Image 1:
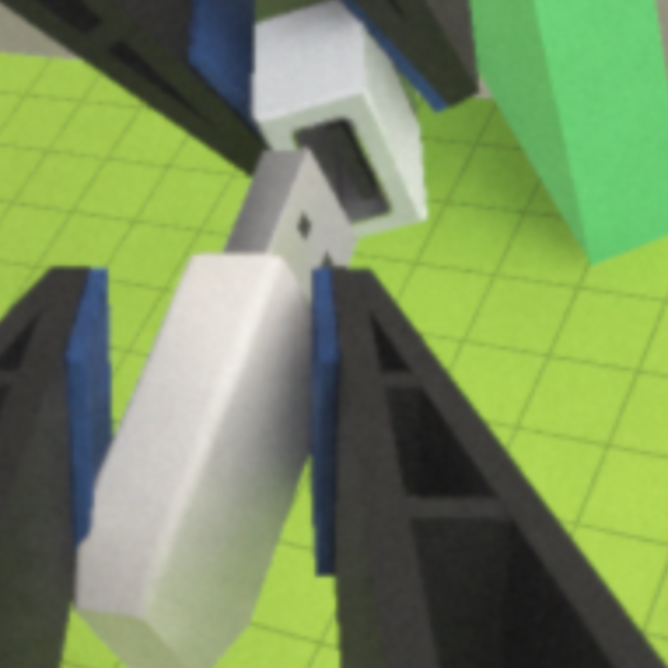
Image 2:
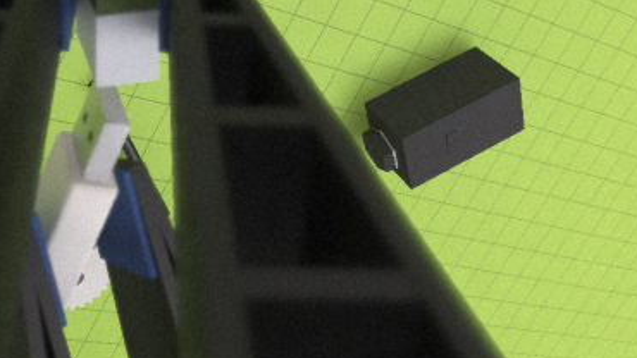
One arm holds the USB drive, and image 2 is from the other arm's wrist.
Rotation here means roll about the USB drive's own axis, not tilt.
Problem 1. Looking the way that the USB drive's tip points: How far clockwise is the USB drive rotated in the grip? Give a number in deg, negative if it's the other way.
-24

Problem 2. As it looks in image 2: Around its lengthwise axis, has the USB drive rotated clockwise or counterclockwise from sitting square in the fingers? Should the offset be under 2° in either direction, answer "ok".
clockwise

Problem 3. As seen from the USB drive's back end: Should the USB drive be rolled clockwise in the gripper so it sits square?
yes
